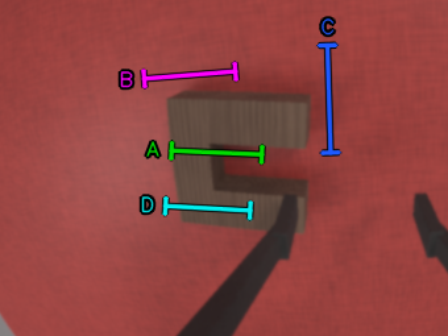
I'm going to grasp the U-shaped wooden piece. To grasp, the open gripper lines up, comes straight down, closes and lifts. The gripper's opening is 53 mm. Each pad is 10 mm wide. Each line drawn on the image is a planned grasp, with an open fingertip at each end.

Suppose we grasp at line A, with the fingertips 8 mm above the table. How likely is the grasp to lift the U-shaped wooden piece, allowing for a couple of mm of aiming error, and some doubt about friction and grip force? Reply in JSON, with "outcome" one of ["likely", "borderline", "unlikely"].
{"outcome": "likely"}
